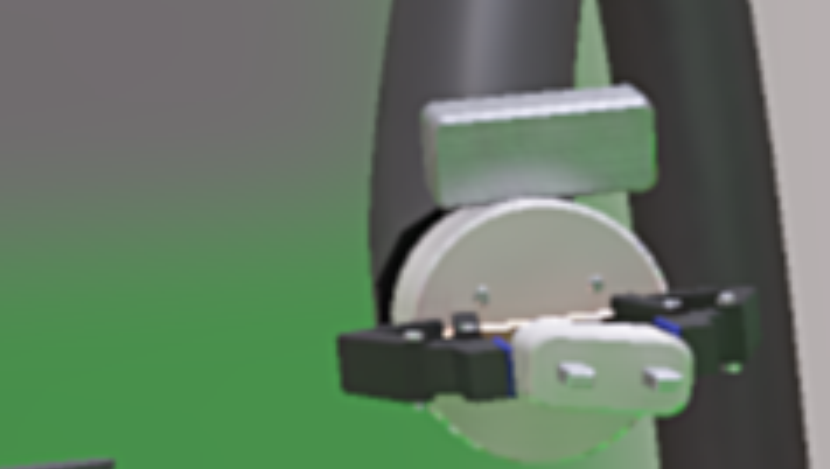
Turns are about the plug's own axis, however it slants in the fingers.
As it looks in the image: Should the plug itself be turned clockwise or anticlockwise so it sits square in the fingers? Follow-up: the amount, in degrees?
10 degrees anticlockwise
